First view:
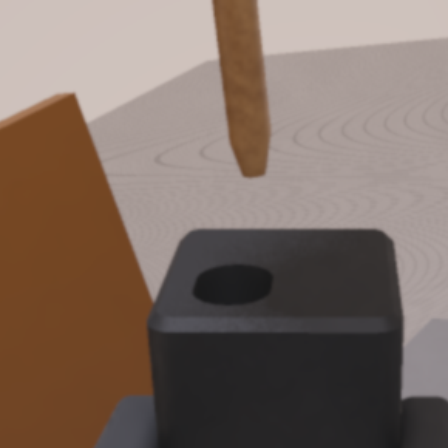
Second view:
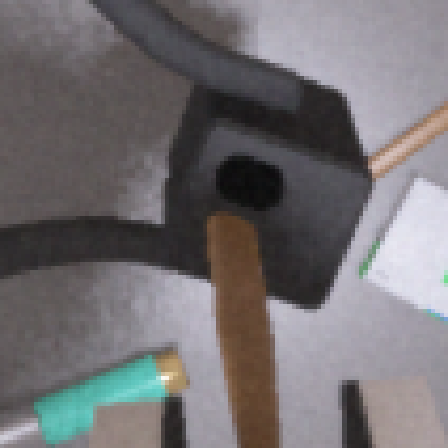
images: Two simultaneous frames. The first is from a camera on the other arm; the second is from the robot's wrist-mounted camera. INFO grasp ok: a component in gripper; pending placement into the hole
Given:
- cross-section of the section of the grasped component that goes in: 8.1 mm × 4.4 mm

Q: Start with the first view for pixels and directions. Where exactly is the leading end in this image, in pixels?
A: (254, 171)
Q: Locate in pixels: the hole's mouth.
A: (233, 284)
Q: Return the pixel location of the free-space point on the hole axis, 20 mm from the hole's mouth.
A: (225, 119)
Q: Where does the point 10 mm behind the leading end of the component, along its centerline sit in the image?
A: (244, 81)
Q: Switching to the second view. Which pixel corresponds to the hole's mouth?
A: (250, 183)
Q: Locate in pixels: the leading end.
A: (230, 222)
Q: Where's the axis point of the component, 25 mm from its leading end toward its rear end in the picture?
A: (236, 266)
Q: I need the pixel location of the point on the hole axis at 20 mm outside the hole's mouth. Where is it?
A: (253, 220)
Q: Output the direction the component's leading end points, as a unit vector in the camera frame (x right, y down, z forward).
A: [-0.10, -0.32, 0.94]
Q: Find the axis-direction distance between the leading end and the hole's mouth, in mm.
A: 15 mm
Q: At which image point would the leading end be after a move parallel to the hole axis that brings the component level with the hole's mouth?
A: (229, 194)
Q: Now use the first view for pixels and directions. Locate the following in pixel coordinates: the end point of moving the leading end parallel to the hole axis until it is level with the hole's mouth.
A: (259, 293)
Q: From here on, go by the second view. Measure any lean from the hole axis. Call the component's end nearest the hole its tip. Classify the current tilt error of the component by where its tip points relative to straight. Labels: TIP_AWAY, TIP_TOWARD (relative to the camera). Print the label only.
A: TIP_AWAY
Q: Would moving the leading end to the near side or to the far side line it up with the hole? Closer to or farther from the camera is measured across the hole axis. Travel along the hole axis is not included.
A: near side
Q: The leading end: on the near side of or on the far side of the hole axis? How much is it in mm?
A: far side, 2 mm
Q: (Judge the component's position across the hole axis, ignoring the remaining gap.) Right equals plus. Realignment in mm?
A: 4 mm
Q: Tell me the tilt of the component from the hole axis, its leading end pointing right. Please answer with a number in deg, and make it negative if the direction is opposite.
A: -1
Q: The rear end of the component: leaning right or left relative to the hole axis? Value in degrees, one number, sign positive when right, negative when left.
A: 1
